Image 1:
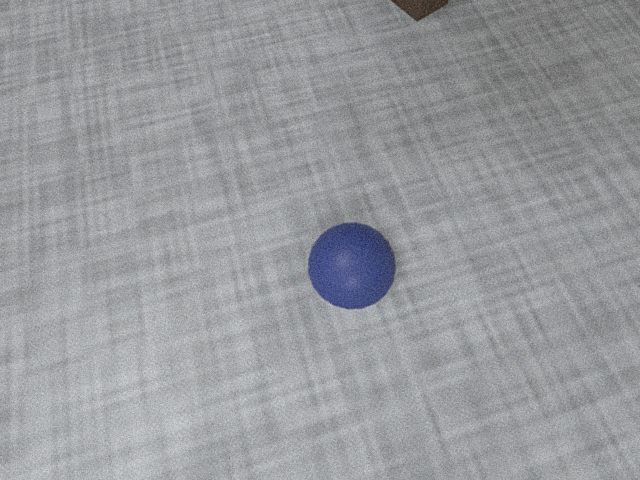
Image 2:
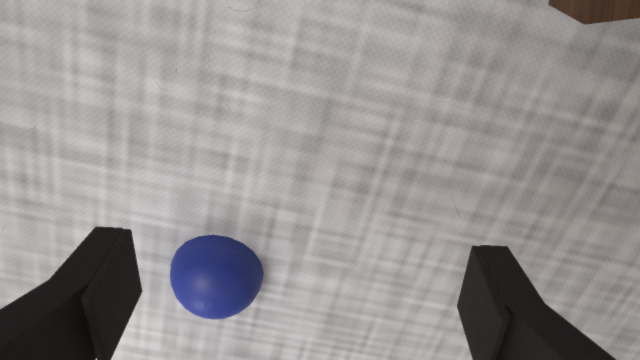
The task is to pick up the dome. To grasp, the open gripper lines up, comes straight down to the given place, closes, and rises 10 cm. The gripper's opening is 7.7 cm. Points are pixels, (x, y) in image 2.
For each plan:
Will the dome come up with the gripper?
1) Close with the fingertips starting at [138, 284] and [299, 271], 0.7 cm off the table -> Yes
